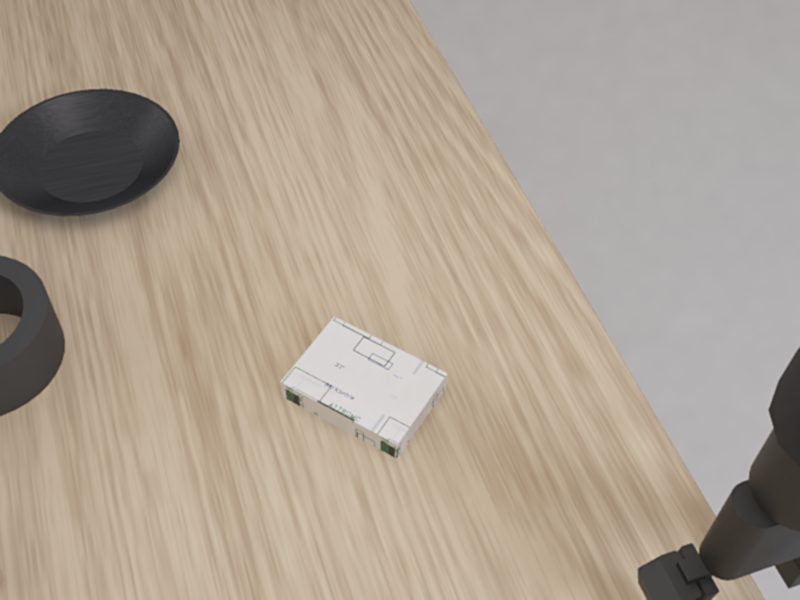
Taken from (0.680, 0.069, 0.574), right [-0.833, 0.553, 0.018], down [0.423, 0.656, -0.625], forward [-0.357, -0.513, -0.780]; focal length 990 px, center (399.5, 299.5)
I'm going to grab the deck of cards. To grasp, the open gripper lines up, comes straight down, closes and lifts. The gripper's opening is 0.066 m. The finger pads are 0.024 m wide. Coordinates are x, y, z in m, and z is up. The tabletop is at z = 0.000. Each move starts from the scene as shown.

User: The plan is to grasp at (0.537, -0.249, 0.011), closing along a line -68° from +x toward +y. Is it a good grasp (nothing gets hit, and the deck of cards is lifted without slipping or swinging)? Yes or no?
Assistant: No

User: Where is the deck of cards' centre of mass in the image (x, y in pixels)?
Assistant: (364, 385)

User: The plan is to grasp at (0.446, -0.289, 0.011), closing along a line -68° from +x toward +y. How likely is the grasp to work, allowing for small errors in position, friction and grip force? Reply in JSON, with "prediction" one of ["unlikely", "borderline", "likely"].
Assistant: {"prediction": "unlikely"}
